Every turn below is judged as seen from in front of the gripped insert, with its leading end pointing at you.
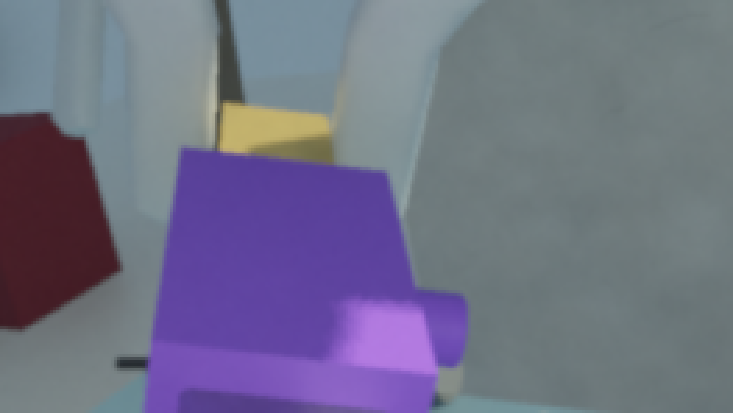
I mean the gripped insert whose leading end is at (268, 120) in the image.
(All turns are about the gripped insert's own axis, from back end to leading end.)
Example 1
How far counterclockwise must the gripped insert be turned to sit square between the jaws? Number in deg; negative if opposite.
-5
